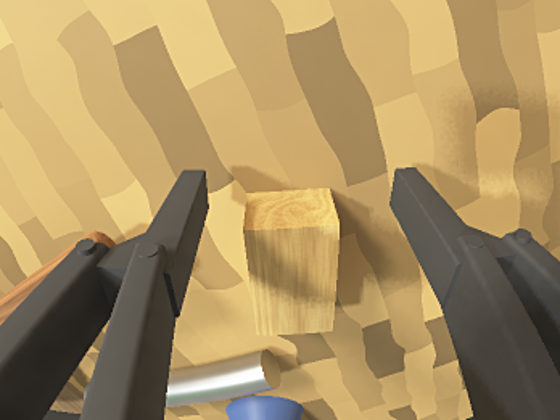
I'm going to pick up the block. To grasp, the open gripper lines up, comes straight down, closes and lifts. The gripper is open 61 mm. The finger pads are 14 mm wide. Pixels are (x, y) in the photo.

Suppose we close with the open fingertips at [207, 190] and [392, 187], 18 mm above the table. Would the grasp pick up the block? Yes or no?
No
